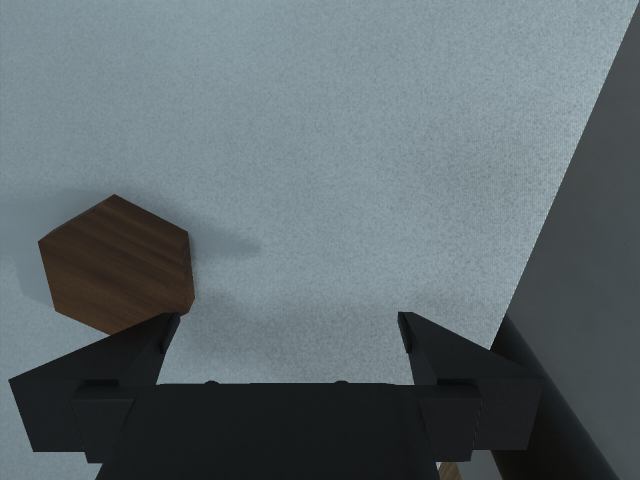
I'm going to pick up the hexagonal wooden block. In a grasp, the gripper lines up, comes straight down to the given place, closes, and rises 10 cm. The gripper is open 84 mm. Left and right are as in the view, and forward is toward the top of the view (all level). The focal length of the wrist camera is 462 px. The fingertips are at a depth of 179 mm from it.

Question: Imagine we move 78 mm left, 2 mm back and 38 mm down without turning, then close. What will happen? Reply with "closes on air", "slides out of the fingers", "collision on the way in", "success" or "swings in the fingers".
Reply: success

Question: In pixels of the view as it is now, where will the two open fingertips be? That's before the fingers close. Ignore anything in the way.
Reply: [32, 274] and [215, 274]

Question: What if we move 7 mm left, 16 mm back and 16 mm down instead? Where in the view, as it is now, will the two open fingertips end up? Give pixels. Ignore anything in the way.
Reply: [179, 325] and [372, 325]

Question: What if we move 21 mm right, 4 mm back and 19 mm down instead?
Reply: [242, 299] and [439, 298]

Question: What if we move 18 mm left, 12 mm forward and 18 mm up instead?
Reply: [106, 316] and [354, 316]

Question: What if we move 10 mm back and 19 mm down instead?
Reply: [194, 311] and [388, 311]
